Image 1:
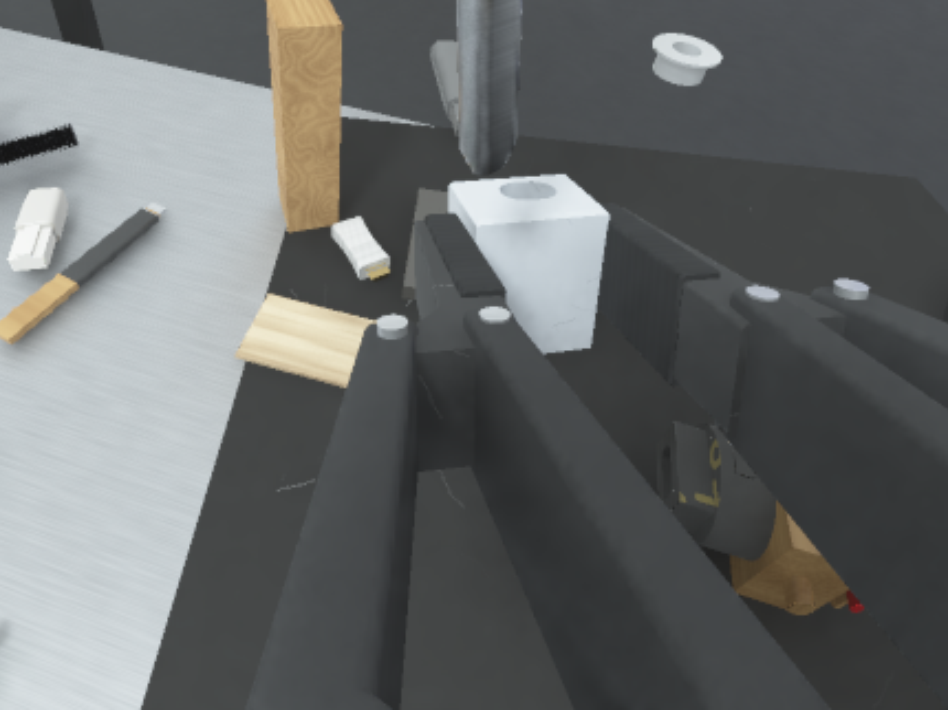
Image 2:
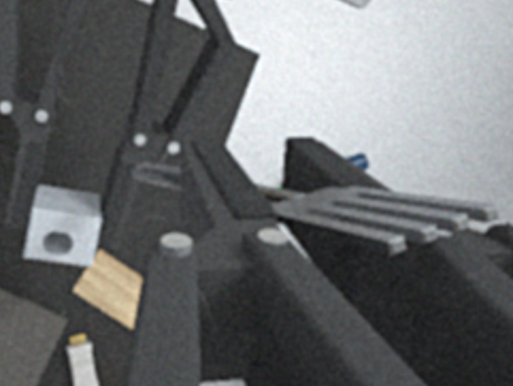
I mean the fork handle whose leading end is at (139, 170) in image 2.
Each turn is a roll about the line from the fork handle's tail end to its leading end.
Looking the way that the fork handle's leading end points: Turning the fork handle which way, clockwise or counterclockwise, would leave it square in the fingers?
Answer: Clockwise
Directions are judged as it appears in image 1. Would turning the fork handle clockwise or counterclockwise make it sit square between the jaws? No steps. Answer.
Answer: Clockwise
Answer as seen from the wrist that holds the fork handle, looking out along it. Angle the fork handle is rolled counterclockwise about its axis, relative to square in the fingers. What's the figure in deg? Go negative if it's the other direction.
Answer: +11.7
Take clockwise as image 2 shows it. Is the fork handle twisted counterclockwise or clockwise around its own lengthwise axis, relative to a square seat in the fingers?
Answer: Counterclockwise
